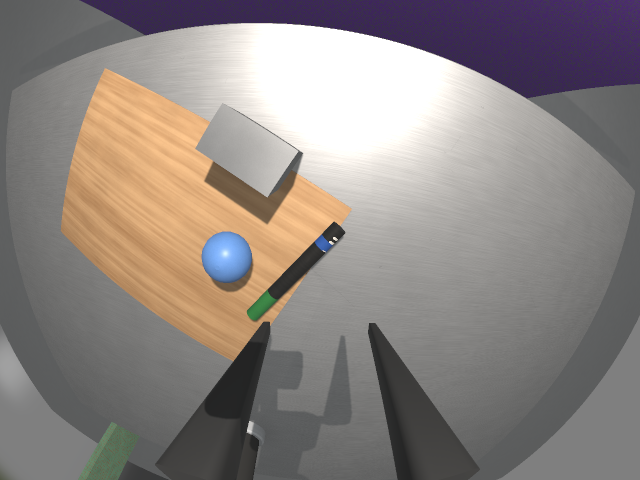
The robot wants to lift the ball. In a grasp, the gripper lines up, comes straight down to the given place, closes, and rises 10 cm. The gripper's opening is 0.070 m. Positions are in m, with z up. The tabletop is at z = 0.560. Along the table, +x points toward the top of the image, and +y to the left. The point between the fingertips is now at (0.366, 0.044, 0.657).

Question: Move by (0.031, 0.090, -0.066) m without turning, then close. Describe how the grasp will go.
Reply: It's held firmly, and lifts cleanly.

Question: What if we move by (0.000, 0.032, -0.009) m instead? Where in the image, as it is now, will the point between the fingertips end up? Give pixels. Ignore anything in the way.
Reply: (276, 319)

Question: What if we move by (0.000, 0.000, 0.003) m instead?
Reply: (318, 330)

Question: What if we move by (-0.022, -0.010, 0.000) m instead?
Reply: (332, 350)

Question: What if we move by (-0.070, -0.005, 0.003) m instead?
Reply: (325, 391)

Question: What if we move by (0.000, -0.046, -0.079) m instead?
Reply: (366, 277)

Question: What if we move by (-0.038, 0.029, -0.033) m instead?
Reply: (287, 338)

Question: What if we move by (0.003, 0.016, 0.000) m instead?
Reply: (297, 324)

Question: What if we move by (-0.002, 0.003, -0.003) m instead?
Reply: (314, 327)
